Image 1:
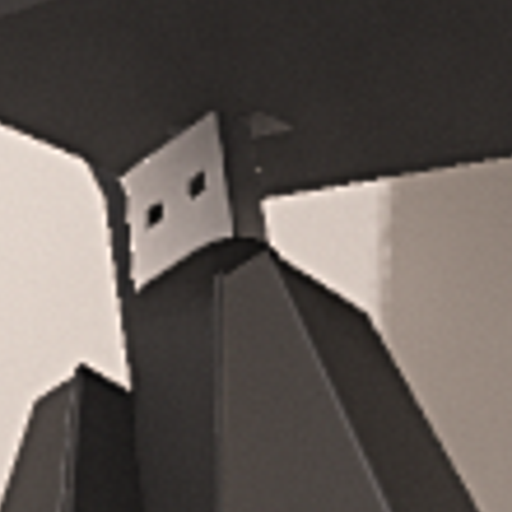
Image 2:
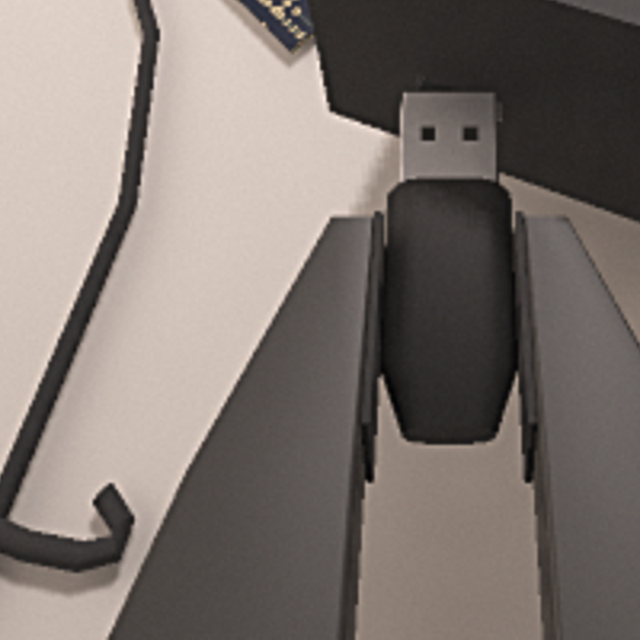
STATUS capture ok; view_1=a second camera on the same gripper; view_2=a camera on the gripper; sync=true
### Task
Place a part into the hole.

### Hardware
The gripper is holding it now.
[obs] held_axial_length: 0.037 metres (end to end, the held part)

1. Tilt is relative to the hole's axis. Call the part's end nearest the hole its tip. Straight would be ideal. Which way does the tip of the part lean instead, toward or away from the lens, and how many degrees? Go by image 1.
Away from the lens, 16°
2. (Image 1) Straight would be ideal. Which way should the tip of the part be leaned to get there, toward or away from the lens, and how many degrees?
Toward the lens, 16°
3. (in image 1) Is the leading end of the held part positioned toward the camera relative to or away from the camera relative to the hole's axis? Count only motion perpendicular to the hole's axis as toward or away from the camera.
Toward
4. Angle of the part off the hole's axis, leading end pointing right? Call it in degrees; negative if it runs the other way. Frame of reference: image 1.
-14
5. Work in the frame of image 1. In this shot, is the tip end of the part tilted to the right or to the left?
It's tilted to the left.
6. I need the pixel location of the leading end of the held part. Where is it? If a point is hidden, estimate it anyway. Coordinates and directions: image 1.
[186, 148]
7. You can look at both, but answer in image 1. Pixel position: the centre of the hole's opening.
[228, 129]
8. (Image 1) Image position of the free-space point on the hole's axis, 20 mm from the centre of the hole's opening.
[195, 370]
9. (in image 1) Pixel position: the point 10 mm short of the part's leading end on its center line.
[200, 256]
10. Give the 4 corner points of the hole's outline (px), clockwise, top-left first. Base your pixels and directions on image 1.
[164, 130], [254, 109], [294, 128], [203, 147]
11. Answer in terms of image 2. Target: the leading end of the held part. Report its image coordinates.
[449, 100]
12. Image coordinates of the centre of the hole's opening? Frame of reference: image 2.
[459, 98]
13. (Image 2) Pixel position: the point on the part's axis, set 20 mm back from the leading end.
[449, 263]
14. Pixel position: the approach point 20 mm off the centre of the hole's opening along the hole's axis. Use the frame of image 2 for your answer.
[400, 242]
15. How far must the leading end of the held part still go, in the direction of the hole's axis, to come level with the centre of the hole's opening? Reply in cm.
0.3 cm
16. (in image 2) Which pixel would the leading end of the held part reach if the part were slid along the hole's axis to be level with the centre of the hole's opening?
[457, 79]
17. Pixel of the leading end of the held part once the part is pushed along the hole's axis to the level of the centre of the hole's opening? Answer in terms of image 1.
[192, 113]
